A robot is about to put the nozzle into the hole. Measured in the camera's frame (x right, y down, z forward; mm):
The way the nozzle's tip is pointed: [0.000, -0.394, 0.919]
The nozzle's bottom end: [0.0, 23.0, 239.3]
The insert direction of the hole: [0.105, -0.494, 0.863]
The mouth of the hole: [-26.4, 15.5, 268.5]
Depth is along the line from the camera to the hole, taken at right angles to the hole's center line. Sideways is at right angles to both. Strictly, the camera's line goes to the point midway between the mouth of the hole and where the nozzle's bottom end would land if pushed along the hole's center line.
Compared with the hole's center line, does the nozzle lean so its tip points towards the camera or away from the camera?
away

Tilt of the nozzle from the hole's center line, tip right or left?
left

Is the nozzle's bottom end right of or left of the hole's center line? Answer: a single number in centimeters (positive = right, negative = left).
2.65

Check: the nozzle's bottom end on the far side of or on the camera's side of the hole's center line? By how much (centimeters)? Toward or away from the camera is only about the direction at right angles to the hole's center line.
camera's side, 1.48 cm
